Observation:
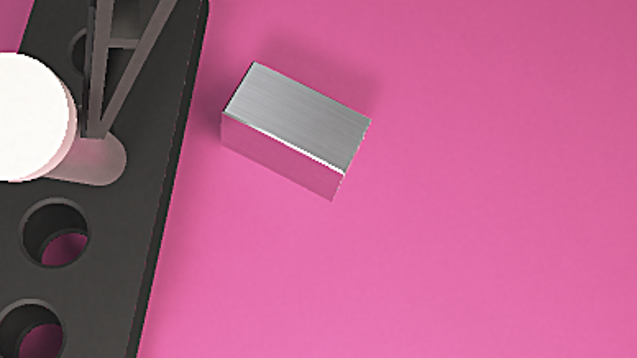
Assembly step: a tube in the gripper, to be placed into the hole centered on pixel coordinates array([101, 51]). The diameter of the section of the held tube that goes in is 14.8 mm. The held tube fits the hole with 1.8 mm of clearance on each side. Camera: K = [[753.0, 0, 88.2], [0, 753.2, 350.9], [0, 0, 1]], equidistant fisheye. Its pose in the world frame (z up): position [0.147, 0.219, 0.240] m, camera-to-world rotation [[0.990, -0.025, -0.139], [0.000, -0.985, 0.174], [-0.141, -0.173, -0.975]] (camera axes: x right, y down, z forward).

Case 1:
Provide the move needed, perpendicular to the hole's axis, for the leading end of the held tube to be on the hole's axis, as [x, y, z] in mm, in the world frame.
[0.1, 38.1, 0.0]
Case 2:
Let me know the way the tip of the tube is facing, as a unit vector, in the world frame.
[0.01, 0.36, -0.93]
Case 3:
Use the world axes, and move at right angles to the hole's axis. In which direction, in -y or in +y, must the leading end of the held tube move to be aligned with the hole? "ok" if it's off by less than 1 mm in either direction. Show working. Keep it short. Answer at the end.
Move right ≈ 8.4 mm, along [0.98, 0.22, 0.00]
Move away from the camera ≈ 37.2 mm, along [-0.22, 0.98, 0.00]
y: 8.4 × 0.22 + 37.2 × 0.98 = 38.3 mm
Final answer: +y
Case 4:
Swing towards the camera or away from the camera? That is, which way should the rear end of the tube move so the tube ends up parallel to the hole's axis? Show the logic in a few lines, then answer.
Tip at (99, 159)
50 mm back along its center line: (70, 145)
If it were straight, that would be at (69, 64)
The difference has a component of 70.7 px towards the camera
At about 4.03 px/mm, that's 70.7 / 4.03 = 17.5 mm
Its rear end leans asin(17.5 / 50) = 20° that way, so its tip points away from the camera
Final answer: Away
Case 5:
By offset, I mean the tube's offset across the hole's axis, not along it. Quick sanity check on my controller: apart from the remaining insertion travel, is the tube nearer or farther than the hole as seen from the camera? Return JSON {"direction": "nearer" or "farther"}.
{"direction": "nearer"}
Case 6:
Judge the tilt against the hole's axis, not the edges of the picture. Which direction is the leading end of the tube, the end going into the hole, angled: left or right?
right
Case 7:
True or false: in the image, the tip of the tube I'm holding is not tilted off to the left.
True
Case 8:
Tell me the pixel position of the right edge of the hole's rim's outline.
(130, 43)
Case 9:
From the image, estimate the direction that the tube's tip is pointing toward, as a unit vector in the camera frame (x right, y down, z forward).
[0.14, -0.19, 0.97]
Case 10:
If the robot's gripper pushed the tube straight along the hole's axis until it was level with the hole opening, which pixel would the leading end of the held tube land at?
(101, 165)
